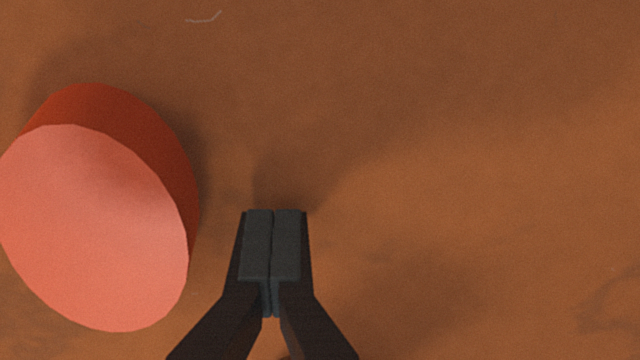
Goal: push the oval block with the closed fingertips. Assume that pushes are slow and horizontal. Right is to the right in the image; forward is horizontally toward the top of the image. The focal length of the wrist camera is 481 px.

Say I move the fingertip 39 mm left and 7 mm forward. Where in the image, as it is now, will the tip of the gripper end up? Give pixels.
[141, 215]

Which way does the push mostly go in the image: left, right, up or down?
left

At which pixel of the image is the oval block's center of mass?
[106, 225]

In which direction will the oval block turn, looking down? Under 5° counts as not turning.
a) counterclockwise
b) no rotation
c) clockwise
a

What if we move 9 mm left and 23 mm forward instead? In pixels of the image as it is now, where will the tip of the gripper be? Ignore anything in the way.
[237, 173]

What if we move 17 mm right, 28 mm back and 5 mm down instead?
[329, 273]

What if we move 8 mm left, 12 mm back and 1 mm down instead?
[251, 253]

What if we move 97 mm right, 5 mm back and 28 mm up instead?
[626, 313]

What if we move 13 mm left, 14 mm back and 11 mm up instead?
[235, 287]
